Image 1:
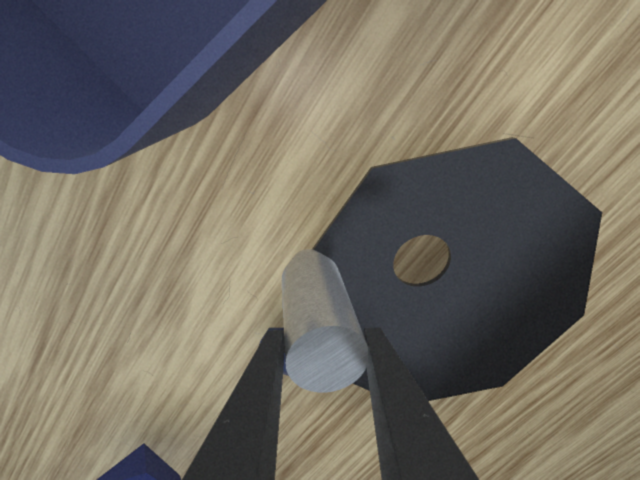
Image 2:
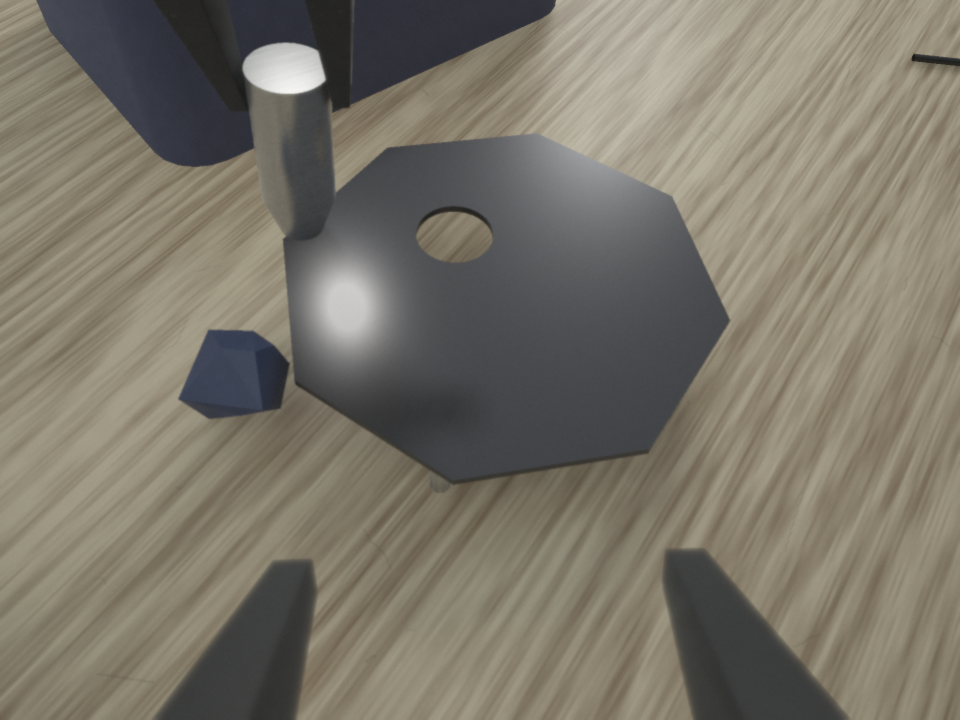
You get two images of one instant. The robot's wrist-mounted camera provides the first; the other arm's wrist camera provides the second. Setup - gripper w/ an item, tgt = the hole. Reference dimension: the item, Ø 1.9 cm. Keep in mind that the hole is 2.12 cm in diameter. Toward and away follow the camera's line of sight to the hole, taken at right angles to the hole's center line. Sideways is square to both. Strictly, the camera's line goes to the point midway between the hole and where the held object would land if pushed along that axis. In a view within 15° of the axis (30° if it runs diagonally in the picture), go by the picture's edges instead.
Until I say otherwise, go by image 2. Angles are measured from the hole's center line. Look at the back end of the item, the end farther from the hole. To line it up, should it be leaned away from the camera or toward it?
Toward it
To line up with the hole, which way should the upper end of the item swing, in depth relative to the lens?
Toward the lens
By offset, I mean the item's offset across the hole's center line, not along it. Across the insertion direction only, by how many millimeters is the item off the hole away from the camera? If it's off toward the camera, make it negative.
+6.1 mm
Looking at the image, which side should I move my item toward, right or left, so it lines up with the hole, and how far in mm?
Right, 41.2 mm
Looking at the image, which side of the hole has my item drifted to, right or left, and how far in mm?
Left, 41.2 mm
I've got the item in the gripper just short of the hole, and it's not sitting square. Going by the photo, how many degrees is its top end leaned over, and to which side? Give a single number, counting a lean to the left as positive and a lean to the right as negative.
-4°
